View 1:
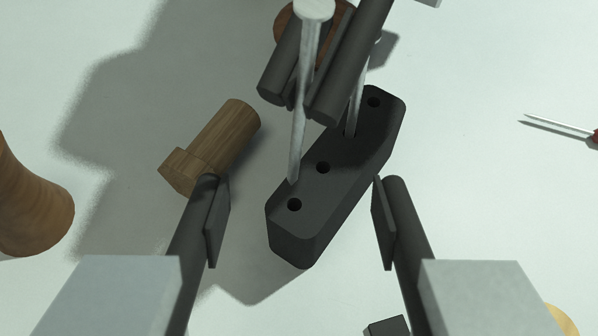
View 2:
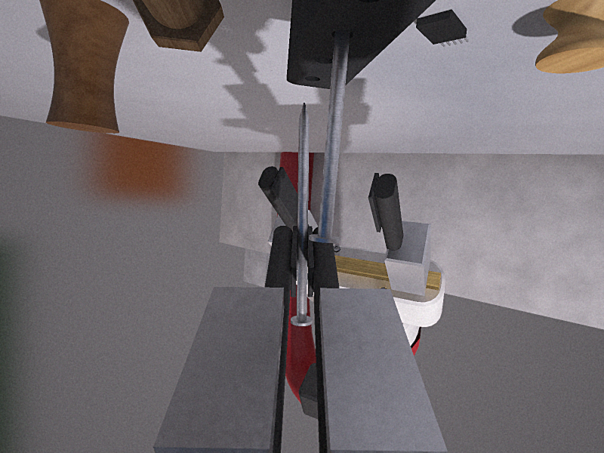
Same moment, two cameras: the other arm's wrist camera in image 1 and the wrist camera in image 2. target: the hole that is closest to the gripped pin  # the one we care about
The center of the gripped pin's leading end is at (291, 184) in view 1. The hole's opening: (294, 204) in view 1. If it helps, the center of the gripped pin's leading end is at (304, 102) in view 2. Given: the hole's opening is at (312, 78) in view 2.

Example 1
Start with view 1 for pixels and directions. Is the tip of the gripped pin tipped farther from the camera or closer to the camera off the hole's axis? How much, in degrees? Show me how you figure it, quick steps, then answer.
Tip at (291, 184)
50 mm back along its center line: (302, 95)
If it were straight, that would be at (290, 90)
The difference has a component of 5.0 px closer to the camera
At about 3.15 px/mm, that's 5.0 / 3.15 = 1.6 mm
Its rear end leans asin(1.6 / 50) = 2° that way, so its tip points farther from the camera
So: farther, 2°
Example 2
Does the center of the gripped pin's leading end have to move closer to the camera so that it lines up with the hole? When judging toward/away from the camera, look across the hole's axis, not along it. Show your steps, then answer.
View 1: tip at (291, 184), hole at (294, 204)
View 2: tip at (304, 102), hole at (312, 78)
Let g be the gap along the axis, d the offset away from view 1's camera, and s the offset to the right in view 1
s ≈ -1.0 mm
In view 1 it looks 6.7 mm out along the axis: 0.44 g + 0.9 d + 0.01 s = 6.7
In view 2 it looks 7.9 mm out along the axis: 0.96 g - 0.26 d - 0.12 s = 7.9
Solving: g = 8.9 mm, d = 3.1 mm
So: yes
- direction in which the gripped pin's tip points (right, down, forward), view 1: [-0.07, 0.47, 0.88]
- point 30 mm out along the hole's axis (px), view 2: (305, 164)
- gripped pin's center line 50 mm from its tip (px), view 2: (302, 244)
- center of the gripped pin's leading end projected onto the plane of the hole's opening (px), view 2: (306, 76)
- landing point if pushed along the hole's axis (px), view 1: (291, 196)
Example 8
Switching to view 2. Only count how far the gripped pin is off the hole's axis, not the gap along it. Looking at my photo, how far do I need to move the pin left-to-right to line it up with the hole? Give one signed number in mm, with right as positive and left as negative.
+2.2 mm
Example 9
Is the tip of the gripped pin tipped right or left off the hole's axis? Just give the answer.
left
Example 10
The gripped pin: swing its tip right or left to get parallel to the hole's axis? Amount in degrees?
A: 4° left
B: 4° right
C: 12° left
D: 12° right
B
